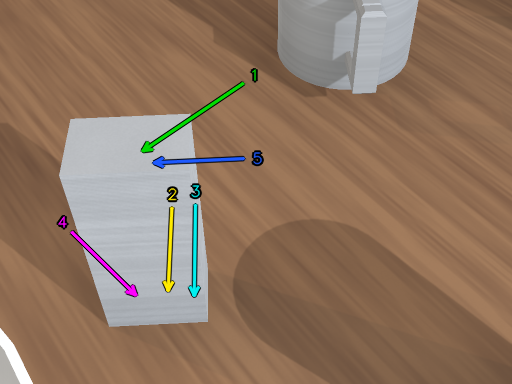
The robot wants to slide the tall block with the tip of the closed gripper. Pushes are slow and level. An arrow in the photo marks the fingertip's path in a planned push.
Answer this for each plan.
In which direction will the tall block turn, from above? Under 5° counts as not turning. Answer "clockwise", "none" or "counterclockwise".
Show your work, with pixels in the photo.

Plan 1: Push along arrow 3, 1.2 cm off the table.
Center of mass: (145, 230)
Path: (195, 205) to (194, 295)
Looking along the push, its line passes 1.6 cm left of the center of mass.
Pushing on the left turns it clockwise.
Answer: clockwise
